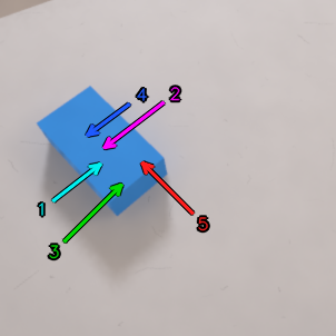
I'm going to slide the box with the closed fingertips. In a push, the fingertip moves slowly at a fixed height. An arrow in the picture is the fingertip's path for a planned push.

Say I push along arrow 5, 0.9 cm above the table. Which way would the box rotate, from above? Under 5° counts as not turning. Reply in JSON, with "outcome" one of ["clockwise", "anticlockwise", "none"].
{"outcome": "anticlockwise"}
